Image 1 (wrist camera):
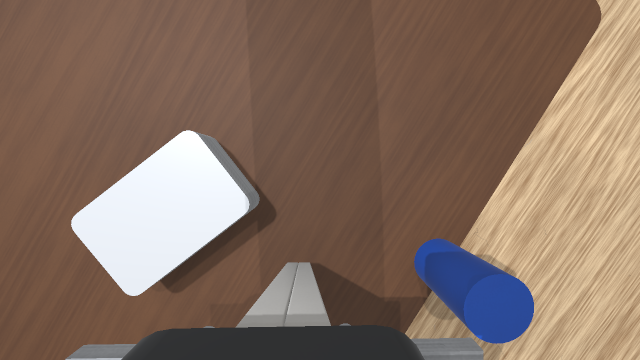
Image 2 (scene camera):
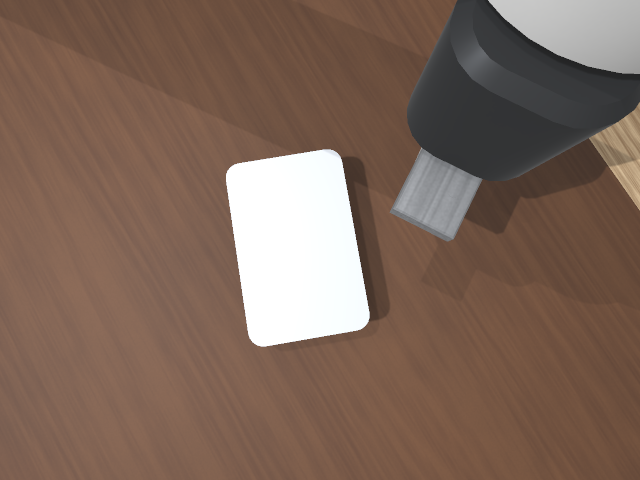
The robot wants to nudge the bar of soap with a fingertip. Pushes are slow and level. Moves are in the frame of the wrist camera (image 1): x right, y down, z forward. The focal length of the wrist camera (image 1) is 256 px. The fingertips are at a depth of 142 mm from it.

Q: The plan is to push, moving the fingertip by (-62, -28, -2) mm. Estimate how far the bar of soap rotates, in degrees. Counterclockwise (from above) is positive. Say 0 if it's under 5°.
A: 0
